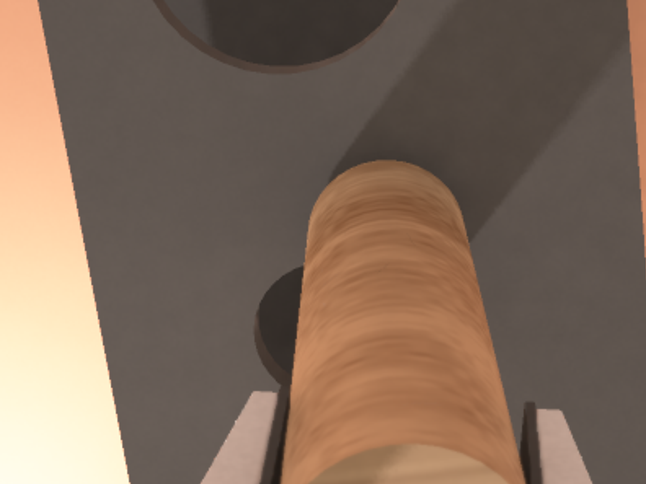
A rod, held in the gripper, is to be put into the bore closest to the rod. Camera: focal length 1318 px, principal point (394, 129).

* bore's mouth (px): (330, 333)
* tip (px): (386, 235)
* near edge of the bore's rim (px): (341, 262)
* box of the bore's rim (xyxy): [253, 261, 407, 403]
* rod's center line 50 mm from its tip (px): (396, 390)
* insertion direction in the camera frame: [0.04, -0.27, 0.96]
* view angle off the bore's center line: 25°
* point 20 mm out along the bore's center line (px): (318, 394)
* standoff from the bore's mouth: 3.2 mm
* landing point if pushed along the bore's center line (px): (387, 227)
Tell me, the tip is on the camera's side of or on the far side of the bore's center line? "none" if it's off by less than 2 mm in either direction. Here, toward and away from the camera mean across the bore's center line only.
camera's side
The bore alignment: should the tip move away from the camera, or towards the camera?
away
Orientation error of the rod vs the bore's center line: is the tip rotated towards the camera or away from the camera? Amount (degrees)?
away, 1°
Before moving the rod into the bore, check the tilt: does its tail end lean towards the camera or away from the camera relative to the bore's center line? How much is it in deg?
towards, 1°
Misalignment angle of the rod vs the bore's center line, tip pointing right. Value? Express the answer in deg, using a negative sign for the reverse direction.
-4
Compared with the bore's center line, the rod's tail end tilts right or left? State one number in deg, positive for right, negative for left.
4
